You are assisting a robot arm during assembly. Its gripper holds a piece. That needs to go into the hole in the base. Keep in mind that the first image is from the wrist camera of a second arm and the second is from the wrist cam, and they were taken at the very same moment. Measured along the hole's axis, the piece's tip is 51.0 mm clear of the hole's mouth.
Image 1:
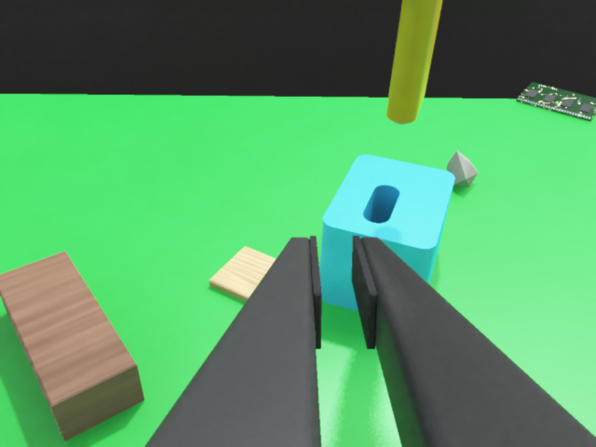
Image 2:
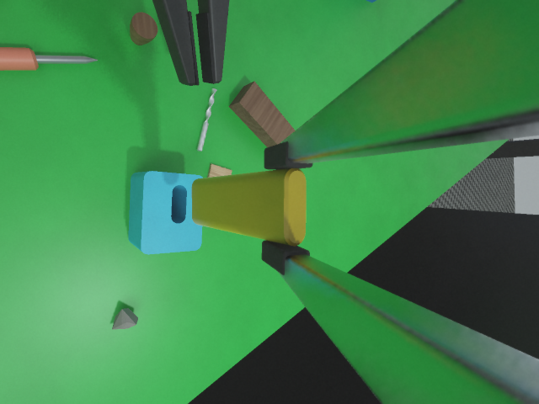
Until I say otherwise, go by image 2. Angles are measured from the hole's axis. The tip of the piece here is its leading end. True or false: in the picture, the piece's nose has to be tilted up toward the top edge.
True

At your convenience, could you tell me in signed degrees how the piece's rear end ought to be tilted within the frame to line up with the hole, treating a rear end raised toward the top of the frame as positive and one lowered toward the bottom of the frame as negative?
-2°

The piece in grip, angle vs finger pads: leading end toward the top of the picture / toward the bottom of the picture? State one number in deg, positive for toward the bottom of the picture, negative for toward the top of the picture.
2

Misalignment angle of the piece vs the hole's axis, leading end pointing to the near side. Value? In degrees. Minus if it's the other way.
-1

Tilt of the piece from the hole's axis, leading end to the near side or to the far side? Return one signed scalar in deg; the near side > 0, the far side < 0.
-1

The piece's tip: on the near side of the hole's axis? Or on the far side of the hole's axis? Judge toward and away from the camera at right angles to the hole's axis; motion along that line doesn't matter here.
Near side

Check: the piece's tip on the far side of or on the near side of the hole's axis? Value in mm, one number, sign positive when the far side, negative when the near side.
-5.3

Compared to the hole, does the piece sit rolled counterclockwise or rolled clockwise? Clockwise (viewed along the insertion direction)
Counterclockwise

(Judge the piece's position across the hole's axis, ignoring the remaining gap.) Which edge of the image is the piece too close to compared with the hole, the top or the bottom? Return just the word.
top

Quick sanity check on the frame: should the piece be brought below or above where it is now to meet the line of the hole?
Below
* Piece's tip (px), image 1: (405, 107)
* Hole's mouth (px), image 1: (381, 203)
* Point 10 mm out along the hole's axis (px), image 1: (384, 184)
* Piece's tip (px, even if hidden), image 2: (199, 201)
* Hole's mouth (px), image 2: (179, 204)
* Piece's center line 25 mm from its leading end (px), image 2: (216, 202)
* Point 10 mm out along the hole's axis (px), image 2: (183, 205)
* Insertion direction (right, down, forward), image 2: [-0.61, -0.06, 0.79]
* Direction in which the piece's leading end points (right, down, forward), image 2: [-0.59, -0.02, 0.80]
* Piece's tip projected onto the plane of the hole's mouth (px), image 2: (173, 197)
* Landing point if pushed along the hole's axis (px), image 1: (389, 211)
